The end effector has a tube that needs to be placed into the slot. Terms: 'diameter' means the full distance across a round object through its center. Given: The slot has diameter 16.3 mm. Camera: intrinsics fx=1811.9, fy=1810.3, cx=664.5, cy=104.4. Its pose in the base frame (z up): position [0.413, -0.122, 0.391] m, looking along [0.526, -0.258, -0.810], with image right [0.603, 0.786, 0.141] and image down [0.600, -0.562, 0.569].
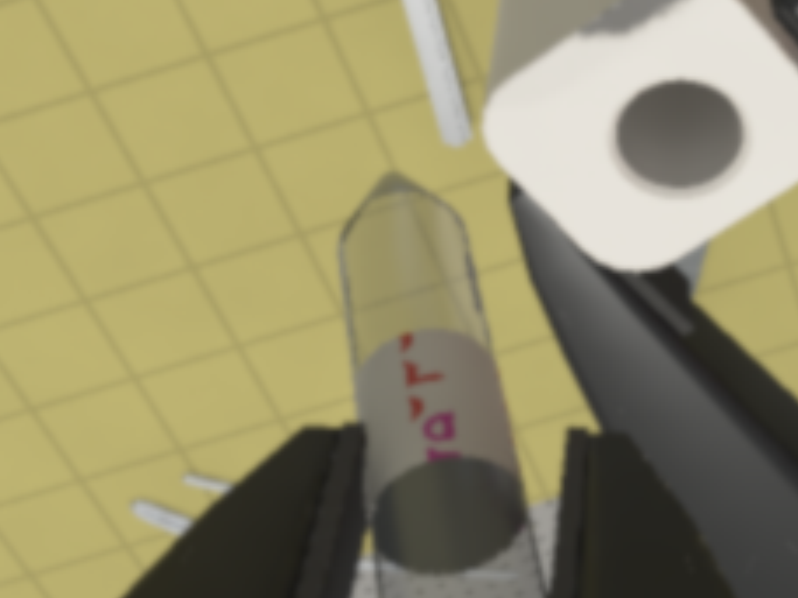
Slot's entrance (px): (679, 139)
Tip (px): (392, 183)
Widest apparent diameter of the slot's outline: 129 px
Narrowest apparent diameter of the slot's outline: 109 px
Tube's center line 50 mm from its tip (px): (439, 461)
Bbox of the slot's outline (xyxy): [615, 83, 744, 192]
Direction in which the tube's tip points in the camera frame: [-0.22, -0.50, 0.84]
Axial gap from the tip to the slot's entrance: 0.0106 m
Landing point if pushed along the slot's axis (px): (402, 136)
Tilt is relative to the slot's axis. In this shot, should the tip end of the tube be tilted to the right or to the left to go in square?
It should be tilted to the right.
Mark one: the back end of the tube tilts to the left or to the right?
right
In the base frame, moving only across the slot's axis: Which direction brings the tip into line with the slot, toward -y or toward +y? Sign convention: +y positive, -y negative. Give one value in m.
+0.0269
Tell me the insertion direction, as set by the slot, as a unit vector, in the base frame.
[0.14, 0.06, -0.99]
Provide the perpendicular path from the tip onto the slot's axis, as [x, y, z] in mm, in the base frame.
[21.5, 26.9, 4.5]
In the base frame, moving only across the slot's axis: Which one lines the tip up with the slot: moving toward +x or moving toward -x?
+x
